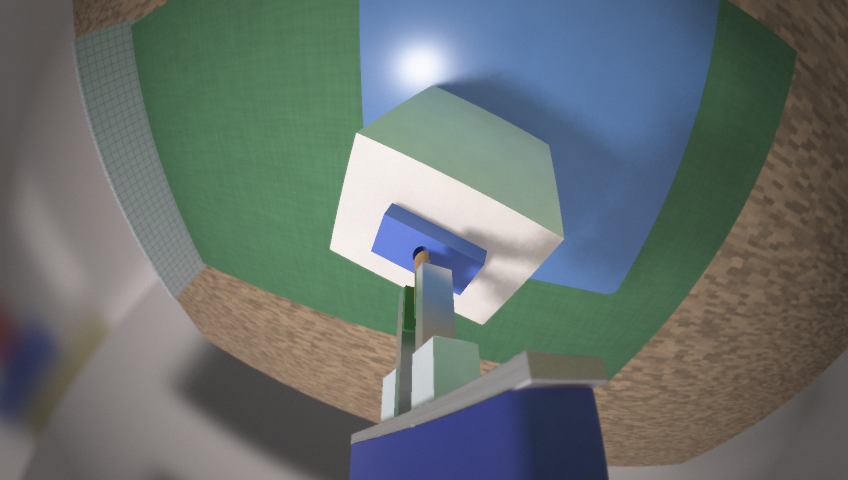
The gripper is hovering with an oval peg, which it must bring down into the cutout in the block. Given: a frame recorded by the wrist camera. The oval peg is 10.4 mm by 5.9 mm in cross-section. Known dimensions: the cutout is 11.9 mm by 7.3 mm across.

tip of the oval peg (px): [421, 257]
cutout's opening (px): [420, 255]
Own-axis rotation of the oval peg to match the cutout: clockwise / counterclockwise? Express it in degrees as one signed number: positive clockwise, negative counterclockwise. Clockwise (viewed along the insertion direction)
-5
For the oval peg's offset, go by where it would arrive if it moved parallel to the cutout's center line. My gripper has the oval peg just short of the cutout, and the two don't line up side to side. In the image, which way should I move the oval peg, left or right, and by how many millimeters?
Left, 0.8 mm
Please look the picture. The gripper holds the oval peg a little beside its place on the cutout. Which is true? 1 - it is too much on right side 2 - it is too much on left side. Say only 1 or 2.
1
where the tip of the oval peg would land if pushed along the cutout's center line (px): [422, 256]
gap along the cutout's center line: 1.0 mm
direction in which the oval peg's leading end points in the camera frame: [-0.01, -0.71, 0.71]
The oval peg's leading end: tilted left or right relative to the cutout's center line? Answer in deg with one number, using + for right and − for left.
-19
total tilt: 19°
